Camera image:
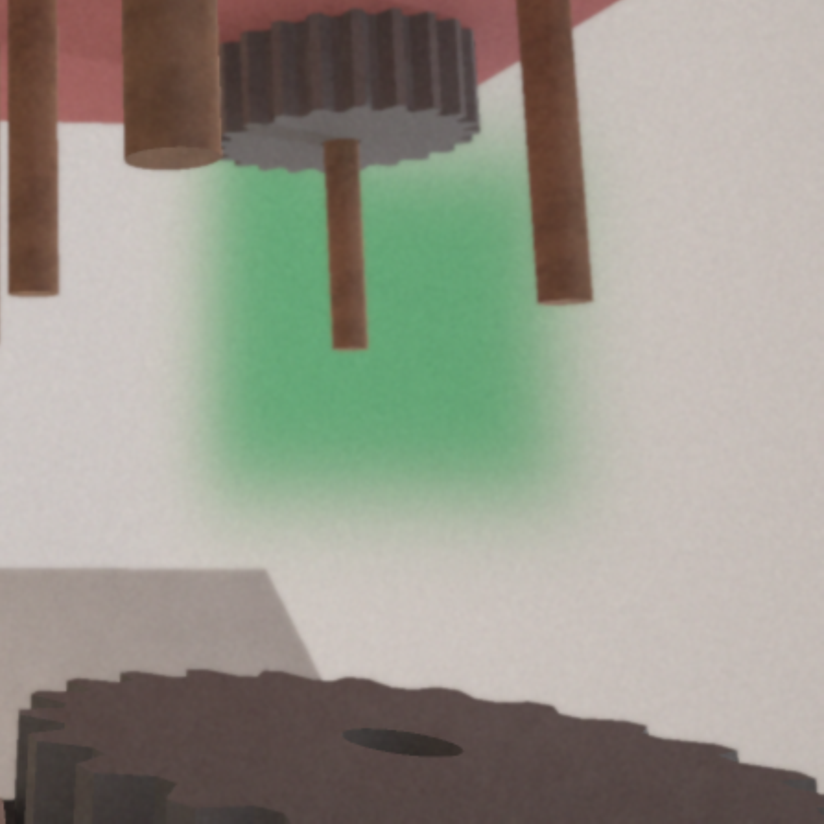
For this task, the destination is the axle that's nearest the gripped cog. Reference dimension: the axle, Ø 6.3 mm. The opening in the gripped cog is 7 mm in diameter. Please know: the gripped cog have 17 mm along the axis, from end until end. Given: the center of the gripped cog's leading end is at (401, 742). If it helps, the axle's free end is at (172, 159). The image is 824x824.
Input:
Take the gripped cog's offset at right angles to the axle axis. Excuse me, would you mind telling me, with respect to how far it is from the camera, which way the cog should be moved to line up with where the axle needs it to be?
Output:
Nearer the camera
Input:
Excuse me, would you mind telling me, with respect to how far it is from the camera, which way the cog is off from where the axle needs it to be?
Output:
Too far from the camera
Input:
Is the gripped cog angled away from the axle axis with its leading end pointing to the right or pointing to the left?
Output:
Right
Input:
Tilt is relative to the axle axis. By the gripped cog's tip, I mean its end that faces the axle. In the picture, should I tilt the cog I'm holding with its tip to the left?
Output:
Yes
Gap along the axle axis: 36.4 mm
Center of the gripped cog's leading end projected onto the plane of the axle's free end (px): (372, 165)
